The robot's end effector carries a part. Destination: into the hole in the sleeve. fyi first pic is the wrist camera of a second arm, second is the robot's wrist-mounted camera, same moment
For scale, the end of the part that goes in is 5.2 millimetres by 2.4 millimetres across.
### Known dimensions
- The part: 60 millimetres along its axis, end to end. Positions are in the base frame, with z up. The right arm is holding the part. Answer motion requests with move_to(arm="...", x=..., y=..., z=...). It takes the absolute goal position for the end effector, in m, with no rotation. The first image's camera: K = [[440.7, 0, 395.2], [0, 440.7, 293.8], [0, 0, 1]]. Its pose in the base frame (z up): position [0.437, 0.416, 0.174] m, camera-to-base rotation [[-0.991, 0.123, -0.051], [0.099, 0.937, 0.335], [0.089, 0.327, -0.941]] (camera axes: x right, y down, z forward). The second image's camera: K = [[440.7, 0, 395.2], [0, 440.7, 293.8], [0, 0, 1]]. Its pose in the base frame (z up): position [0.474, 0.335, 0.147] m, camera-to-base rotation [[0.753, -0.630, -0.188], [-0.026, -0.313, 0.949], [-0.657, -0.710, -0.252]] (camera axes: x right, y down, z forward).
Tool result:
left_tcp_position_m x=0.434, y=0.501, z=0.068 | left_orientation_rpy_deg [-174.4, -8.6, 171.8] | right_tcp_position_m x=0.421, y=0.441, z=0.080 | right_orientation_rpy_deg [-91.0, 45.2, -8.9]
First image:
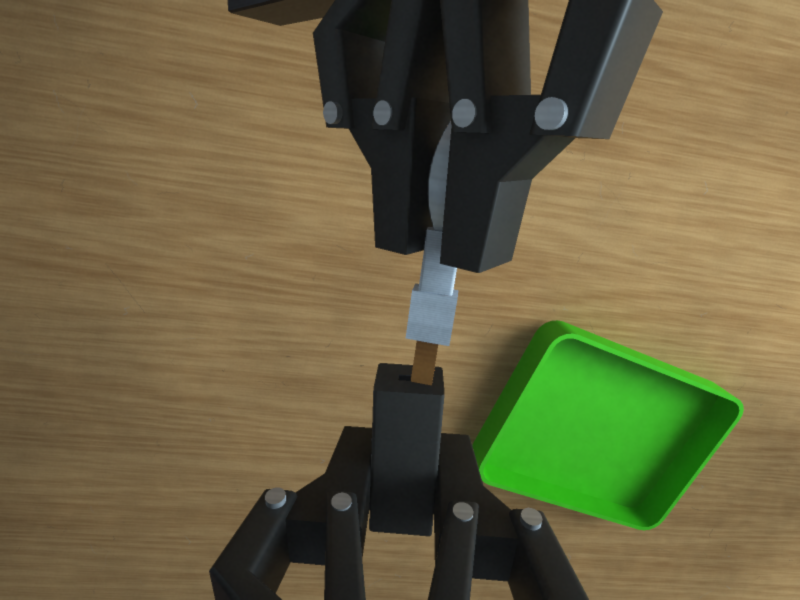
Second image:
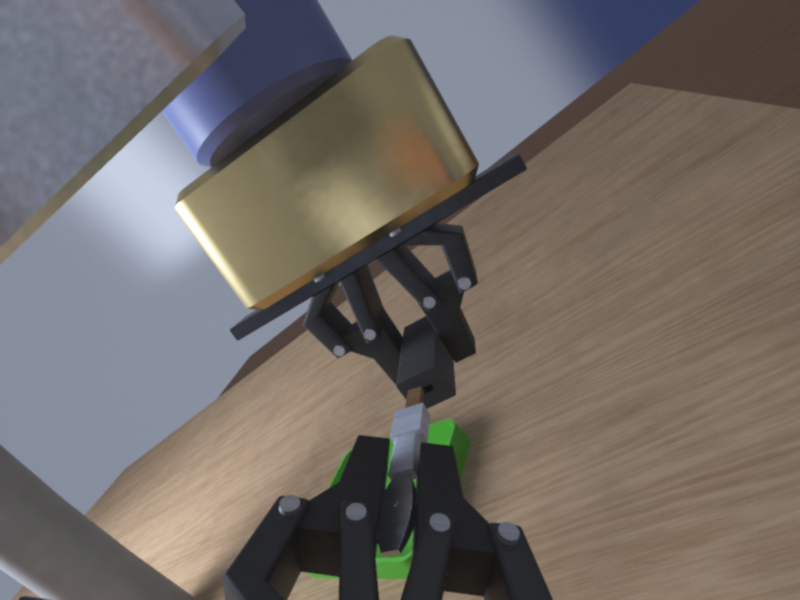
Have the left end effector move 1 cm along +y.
move_to(arm="left", x=0.434, y=0.511, z=0.068)
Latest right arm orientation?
[-91.0, 45.2, -8.9]
